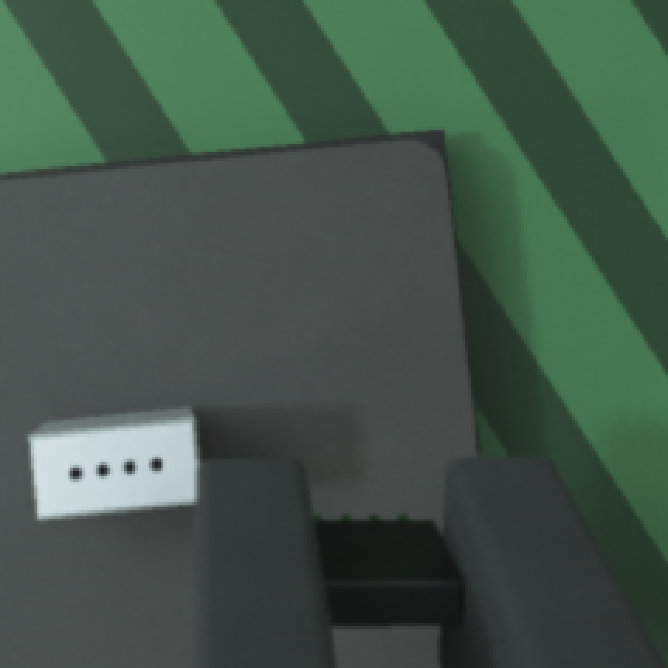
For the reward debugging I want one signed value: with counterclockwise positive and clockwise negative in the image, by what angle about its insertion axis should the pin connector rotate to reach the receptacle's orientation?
5°
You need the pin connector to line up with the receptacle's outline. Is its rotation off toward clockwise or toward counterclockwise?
It's off toward clockwise.
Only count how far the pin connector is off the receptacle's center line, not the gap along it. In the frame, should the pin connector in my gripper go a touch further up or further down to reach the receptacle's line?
up
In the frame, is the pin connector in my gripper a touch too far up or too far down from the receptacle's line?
down
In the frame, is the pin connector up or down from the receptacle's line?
It's down from the line in the frame.
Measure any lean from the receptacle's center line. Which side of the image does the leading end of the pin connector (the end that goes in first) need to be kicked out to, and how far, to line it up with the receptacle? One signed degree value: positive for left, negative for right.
2°
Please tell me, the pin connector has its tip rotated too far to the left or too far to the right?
Too far to the right.
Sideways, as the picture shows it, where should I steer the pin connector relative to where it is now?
Further left
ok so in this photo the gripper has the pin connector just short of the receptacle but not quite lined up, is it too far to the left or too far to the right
too far to the right
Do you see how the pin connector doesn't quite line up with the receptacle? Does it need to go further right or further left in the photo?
It needs to go further left.
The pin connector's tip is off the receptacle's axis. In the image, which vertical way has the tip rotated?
Up
